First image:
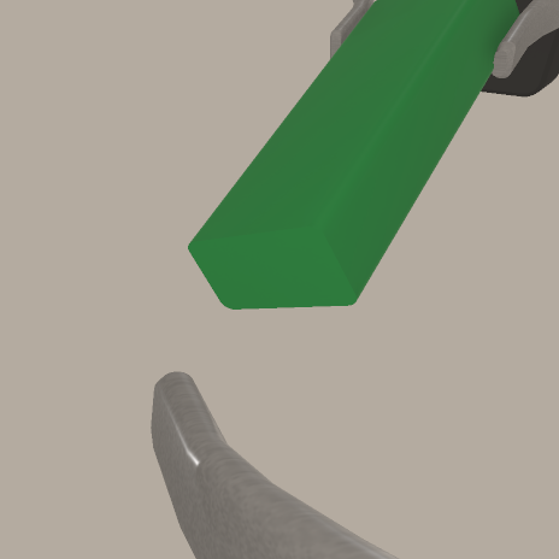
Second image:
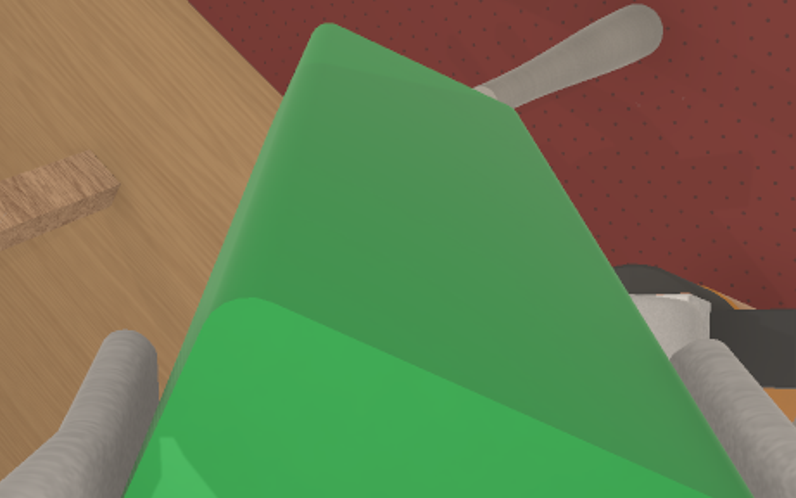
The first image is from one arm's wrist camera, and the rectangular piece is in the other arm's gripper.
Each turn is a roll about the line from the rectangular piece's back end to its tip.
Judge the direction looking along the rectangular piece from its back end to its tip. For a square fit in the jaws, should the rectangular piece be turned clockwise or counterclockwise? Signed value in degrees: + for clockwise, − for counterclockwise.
-24
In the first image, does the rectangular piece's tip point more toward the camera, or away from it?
toward
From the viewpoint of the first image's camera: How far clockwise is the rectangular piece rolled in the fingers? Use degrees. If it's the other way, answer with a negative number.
-24
